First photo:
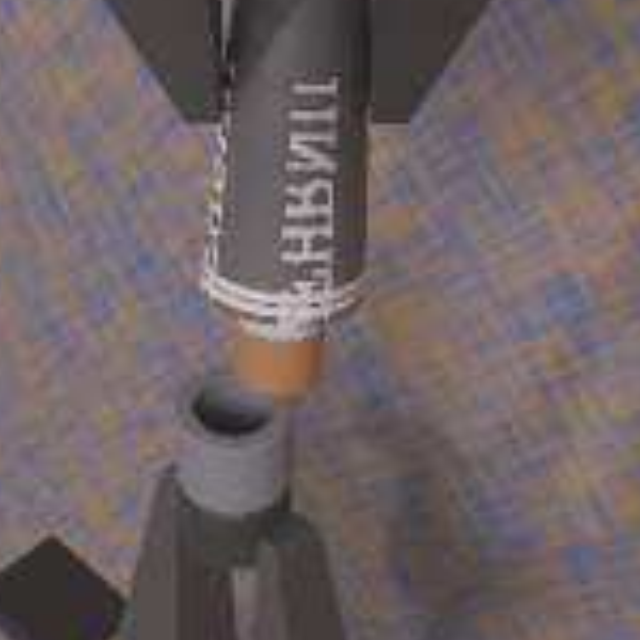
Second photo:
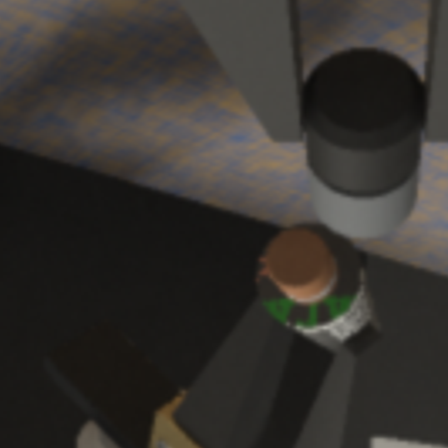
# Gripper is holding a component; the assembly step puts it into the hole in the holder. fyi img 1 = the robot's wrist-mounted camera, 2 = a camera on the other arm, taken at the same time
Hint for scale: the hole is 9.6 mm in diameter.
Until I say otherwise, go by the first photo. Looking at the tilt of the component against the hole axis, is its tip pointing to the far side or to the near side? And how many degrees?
near side, 12.7°
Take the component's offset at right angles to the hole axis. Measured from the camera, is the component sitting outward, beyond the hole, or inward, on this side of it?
Inward
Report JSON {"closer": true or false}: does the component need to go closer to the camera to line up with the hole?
{"closer": false}
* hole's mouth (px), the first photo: (234, 405)
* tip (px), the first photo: (277, 373)
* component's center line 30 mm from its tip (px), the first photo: (295, 104)
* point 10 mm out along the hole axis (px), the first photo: (234, 342)
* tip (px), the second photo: (296, 258)
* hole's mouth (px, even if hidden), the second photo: (363, 191)
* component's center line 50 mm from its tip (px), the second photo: (345, 322)
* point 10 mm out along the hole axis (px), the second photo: (363, 224)
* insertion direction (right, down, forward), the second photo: [0.04, -0.37, -0.93]
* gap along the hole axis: 14 mm
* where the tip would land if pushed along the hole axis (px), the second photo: (290, 212)
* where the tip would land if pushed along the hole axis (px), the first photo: (275, 463)
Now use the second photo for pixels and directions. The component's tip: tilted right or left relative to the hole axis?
left
